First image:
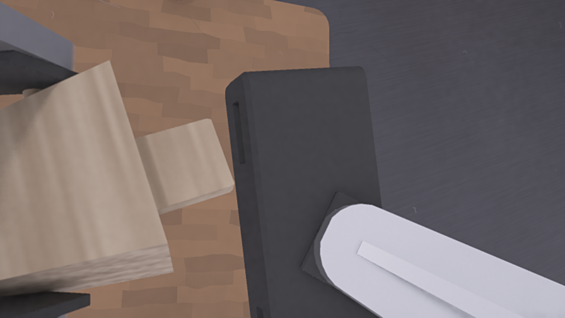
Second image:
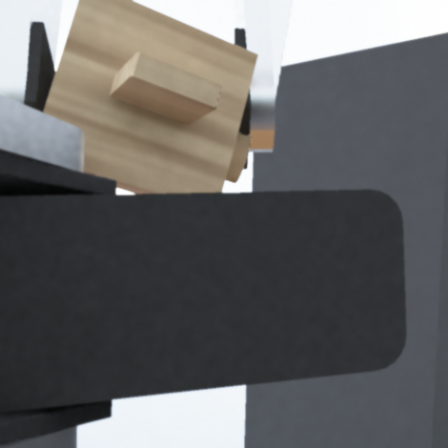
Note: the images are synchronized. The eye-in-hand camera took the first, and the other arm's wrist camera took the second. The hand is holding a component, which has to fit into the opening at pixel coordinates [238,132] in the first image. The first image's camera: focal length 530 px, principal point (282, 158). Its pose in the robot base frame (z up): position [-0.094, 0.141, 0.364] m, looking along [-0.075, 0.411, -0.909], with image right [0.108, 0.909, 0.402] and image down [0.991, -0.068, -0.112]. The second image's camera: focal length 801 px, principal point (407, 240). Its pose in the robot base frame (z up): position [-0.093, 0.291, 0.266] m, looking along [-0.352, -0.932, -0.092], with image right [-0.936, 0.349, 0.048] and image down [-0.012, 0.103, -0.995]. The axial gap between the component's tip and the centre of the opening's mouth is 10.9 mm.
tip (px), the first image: (221, 154)
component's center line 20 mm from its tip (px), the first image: (105, 189)
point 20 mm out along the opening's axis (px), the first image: (149, 141)
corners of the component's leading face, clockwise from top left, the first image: (210, 119), (234, 183), (232, 189), (210, 127)
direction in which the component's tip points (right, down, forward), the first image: [0.92, -0.29, 0.26]
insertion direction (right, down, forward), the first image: [0.93, -0.11, 0.34]
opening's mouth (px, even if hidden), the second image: (237, 267)
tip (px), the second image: (178, 80)
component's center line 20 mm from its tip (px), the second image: (142, 108)
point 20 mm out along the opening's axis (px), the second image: (214, 260)
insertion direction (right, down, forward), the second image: [0.38, 0.02, -0.93]
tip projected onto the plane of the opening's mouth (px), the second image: (187, 67)
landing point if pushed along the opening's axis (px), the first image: (280, 148)
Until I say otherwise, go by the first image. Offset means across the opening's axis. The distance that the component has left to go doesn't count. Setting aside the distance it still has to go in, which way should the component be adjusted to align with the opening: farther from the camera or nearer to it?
Farther
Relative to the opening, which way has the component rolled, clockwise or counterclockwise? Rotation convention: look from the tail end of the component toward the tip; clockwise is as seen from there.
counterclockwise
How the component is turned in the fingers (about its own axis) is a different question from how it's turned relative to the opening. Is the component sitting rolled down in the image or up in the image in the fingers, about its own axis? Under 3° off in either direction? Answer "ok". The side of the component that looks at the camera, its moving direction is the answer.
up
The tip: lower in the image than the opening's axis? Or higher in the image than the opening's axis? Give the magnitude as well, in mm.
lower, 3.9 mm
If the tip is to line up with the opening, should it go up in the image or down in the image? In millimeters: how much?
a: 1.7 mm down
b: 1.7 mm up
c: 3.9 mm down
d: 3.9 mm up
d
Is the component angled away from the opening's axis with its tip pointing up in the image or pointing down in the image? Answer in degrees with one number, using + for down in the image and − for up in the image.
-11
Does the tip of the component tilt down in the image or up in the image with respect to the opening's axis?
up
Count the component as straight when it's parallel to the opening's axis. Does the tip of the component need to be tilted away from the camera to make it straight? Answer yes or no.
yes
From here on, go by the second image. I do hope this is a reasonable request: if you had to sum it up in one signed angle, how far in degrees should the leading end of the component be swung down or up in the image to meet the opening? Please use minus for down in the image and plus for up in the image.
-5°
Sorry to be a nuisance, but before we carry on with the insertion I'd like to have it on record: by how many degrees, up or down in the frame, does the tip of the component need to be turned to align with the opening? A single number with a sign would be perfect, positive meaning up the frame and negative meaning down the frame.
-5°
